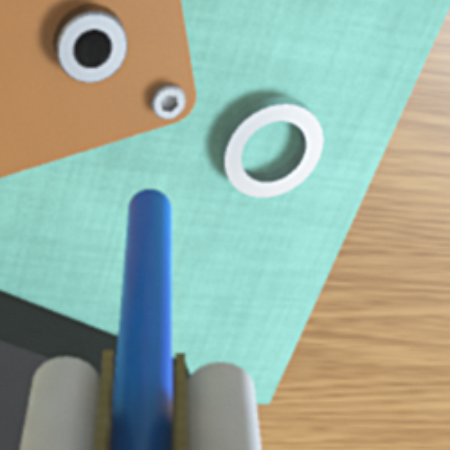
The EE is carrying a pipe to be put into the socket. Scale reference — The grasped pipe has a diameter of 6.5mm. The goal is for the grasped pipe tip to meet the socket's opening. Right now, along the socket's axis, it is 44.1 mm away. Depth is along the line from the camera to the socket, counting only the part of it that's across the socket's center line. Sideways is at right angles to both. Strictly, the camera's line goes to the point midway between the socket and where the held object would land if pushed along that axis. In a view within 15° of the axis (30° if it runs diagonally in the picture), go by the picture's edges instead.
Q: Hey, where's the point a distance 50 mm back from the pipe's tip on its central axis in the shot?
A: [143, 387]
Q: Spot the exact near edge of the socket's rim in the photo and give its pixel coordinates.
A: [85, 30]
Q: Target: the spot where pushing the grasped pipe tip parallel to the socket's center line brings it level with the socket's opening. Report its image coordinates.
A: [92, 67]
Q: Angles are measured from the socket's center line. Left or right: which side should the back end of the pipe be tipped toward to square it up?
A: Right
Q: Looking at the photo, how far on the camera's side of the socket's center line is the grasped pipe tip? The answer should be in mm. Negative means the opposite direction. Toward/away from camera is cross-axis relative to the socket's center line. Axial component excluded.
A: -3.1
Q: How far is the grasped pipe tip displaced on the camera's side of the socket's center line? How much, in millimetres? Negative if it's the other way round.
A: -3.1
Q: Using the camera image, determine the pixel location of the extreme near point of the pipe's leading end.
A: [142, 189]
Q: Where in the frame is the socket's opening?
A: [92, 49]
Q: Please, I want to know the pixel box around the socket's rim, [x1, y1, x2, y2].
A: [72, 28, 112, 68]
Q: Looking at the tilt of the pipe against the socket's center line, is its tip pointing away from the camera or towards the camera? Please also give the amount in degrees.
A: Away, 15°
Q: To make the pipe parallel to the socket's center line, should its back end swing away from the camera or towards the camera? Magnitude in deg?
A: Away, 15°
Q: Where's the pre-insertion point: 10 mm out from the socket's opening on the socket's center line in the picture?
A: [104, 77]
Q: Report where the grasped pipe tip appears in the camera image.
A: [149, 210]
